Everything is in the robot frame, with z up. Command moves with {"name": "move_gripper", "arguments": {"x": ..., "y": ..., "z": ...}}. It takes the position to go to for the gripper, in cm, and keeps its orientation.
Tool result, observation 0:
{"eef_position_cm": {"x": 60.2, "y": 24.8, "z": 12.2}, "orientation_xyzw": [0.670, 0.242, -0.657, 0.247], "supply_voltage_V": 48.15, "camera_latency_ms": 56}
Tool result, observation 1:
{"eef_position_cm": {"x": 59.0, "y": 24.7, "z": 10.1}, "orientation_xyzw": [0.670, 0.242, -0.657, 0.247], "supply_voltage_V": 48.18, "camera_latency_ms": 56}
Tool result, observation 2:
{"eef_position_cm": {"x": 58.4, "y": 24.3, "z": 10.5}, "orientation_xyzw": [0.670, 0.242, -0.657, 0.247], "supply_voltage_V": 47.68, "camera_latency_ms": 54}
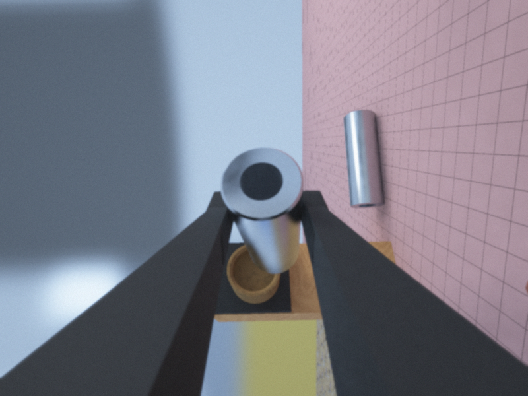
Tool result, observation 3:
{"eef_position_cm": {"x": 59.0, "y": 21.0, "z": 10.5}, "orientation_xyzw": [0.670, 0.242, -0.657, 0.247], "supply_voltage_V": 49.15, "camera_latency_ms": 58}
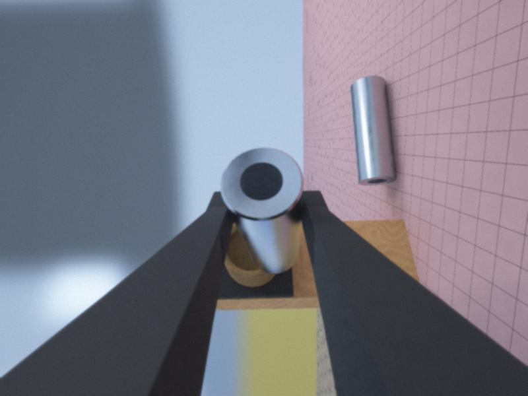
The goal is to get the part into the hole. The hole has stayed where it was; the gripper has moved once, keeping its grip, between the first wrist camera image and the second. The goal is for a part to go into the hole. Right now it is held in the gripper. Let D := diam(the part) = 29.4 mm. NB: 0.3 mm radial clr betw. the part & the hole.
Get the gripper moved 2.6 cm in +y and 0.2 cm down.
{"name": "move_gripper", "arguments": {"x": 59.0, "y": 23.6, "z": 10.3}}
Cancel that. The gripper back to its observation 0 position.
{"name": "move_gripper", "arguments": {"x": 60.2, "y": 24.8, "z": 12.2}}
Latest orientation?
[0.670, 0.242, -0.657, 0.247]
